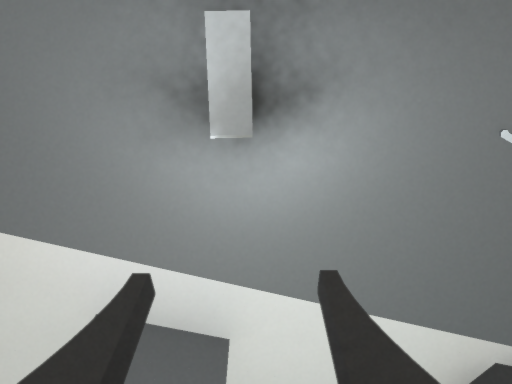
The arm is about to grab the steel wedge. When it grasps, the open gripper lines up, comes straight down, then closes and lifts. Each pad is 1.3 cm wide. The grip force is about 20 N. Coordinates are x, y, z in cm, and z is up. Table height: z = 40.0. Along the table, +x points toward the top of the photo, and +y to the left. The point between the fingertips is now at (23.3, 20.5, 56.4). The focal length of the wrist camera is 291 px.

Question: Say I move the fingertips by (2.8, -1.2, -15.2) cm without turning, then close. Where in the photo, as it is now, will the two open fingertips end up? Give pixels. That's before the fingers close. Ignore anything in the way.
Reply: (218, 113) and (301, 112)

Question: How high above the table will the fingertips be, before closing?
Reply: 1.1 cm

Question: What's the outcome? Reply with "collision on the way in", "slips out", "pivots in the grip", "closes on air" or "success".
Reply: collision on the way in

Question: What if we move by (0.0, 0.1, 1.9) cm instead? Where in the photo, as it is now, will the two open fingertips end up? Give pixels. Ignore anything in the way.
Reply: (134, 324) and (326, 322)

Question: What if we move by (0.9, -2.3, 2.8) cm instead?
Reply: (194, 332) and (413, 329)
